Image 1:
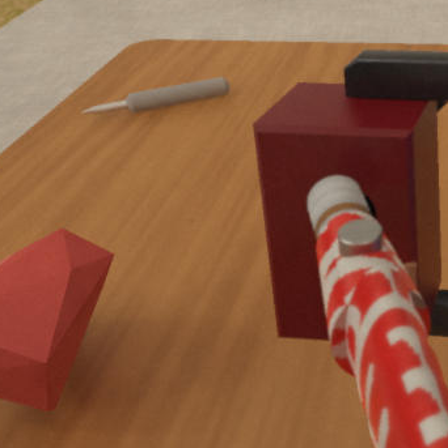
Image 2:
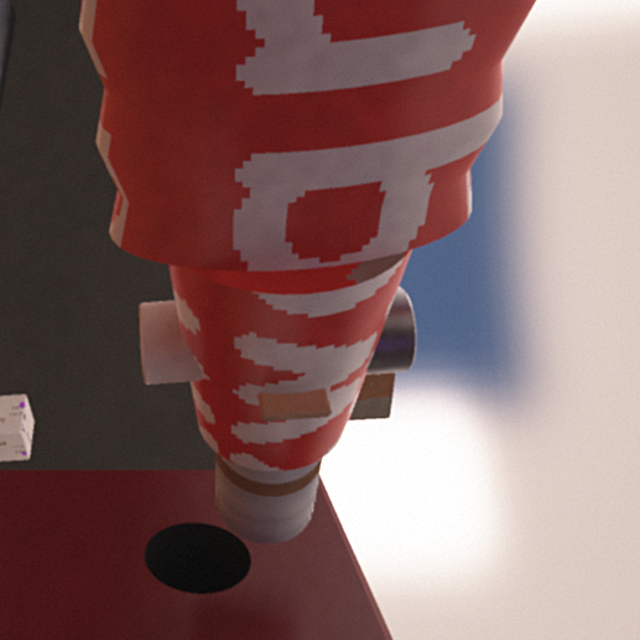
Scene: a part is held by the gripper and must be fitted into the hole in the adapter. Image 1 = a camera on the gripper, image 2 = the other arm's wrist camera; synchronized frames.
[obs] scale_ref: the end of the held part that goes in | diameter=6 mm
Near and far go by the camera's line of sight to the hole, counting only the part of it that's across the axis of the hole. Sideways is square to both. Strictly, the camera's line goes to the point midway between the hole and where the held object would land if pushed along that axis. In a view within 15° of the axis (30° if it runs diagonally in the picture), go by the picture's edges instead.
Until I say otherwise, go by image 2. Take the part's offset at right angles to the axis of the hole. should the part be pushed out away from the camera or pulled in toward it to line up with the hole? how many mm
pulled in toward the camera, 0.7 mm
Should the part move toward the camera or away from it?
toward
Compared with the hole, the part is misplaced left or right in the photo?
Right
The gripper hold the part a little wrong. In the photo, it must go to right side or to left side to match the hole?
Left side
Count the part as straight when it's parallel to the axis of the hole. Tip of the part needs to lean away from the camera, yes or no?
No
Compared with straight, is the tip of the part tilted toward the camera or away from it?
The tip is tilted 27° away from the camera.
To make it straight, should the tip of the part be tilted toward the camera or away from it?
The tip should be tilted 27° toward the camera.
